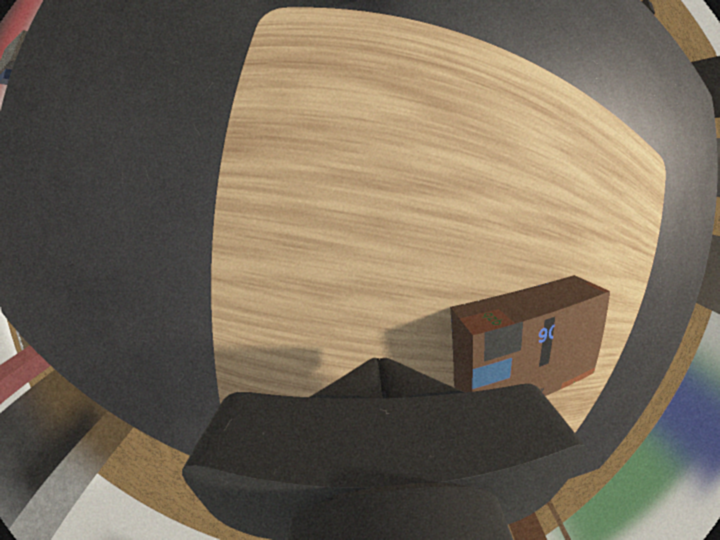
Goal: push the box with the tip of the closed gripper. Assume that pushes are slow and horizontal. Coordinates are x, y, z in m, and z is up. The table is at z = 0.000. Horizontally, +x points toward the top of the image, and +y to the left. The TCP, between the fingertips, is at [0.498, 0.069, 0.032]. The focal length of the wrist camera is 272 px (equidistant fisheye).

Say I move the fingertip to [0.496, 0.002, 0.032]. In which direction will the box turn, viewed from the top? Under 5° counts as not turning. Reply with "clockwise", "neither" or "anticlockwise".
neither

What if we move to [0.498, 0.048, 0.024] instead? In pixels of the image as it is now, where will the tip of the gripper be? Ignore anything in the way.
[416, 357]

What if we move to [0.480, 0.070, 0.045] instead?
[377, 409]

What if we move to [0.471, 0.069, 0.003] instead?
[374, 374]

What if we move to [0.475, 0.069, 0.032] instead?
[377, 398]

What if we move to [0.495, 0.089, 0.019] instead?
[341, 357]

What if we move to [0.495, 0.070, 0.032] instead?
[377, 369]
